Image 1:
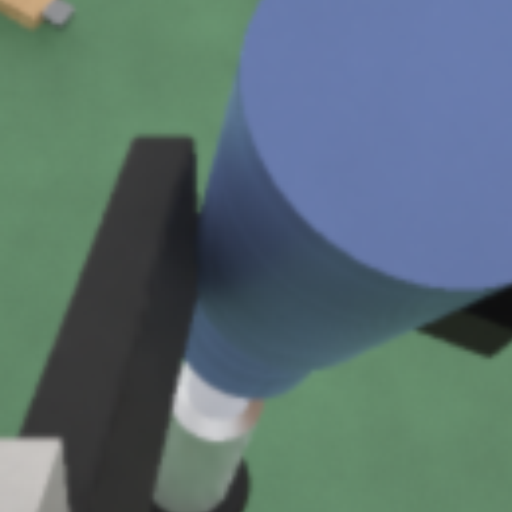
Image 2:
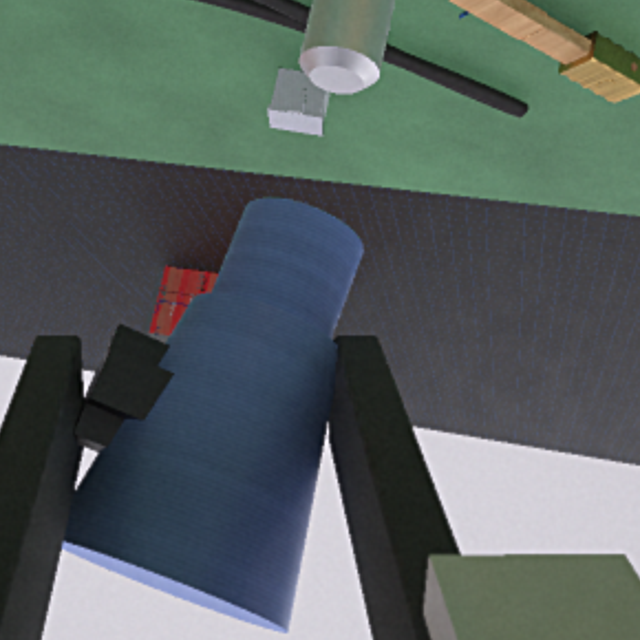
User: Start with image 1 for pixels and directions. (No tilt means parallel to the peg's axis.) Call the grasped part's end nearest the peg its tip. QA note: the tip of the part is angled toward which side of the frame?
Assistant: Left

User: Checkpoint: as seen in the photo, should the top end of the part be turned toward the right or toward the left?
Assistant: left

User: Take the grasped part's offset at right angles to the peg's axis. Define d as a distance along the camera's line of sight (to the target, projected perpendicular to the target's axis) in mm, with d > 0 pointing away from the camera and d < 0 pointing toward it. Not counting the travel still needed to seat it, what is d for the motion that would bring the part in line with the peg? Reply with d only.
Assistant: 2

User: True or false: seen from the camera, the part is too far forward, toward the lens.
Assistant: True

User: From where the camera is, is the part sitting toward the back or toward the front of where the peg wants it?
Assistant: front
